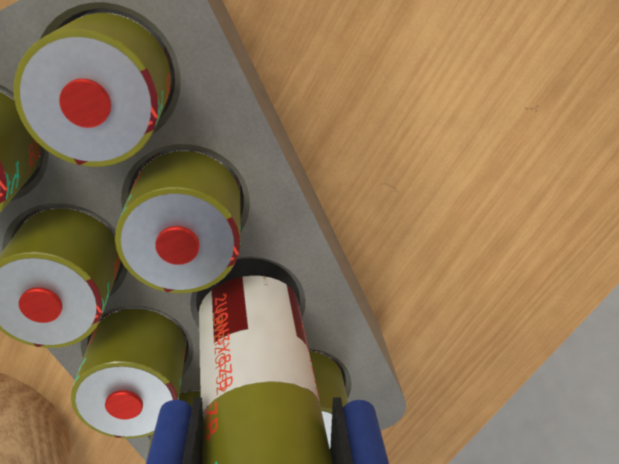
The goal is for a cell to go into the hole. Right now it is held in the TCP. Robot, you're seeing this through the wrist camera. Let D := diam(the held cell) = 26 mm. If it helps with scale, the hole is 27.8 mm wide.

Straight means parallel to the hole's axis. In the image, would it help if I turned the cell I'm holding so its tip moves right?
Yes

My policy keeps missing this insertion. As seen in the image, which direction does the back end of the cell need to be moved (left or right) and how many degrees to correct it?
Left, 4 degrees

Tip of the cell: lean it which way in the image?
Right

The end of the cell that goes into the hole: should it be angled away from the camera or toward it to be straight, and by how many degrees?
Away from the camera, 11°

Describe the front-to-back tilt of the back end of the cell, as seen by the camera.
Leaning away from the camera
